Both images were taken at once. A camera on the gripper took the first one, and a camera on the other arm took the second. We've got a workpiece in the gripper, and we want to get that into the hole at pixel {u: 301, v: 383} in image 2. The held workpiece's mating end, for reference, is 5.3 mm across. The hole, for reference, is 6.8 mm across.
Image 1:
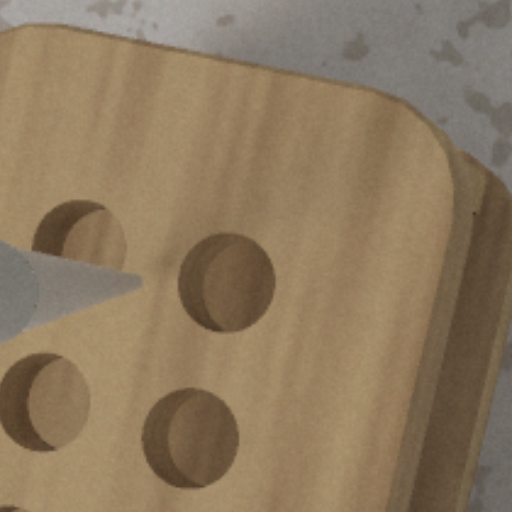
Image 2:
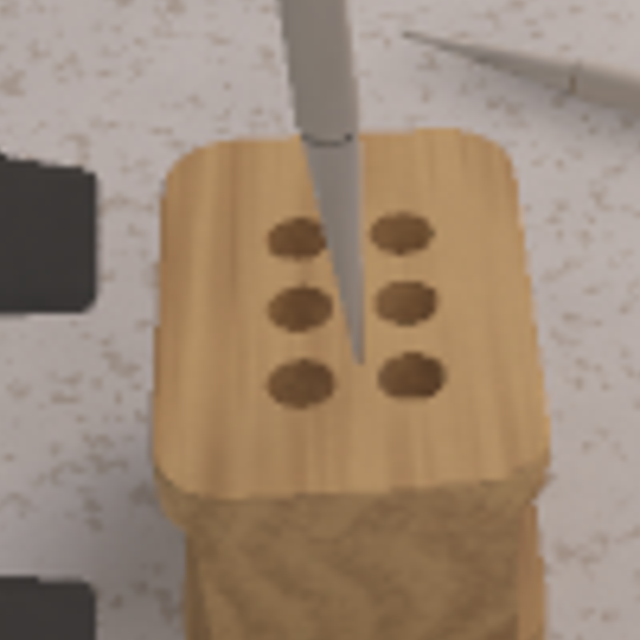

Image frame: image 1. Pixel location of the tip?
(135, 282)
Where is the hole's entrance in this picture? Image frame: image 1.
(226, 282)
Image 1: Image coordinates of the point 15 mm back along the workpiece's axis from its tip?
(61, 287)
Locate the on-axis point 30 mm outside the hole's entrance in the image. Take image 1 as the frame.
(71, 241)
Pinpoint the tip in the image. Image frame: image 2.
(360, 361)
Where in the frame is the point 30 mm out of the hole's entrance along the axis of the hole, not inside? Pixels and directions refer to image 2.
(274, 138)
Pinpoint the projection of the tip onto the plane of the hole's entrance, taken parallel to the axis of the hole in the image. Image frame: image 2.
(361, 370)
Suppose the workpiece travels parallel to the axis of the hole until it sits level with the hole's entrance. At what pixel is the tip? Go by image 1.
(141, 283)
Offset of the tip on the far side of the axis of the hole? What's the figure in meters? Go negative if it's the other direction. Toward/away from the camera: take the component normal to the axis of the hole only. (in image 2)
0.001
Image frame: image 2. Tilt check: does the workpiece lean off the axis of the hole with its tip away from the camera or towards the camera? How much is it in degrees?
5° towards
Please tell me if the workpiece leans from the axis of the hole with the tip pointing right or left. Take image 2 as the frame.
right
